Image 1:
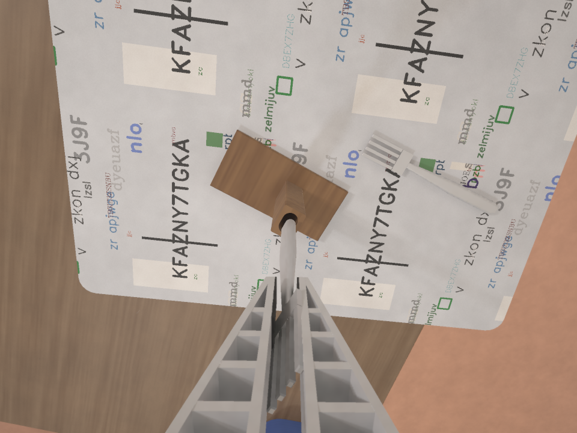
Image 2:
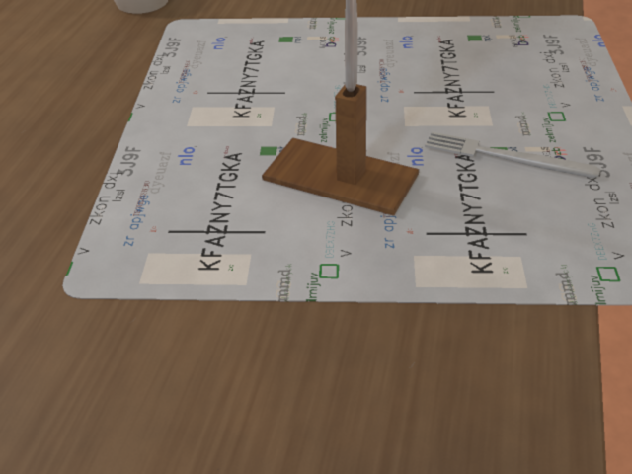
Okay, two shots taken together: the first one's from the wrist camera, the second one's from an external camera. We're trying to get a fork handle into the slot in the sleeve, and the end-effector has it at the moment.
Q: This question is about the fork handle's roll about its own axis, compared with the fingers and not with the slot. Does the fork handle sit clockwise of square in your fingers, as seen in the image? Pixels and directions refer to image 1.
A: Yes
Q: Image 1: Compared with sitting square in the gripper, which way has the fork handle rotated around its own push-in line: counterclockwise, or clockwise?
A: It has rotated clockwise, by 28 degrees.
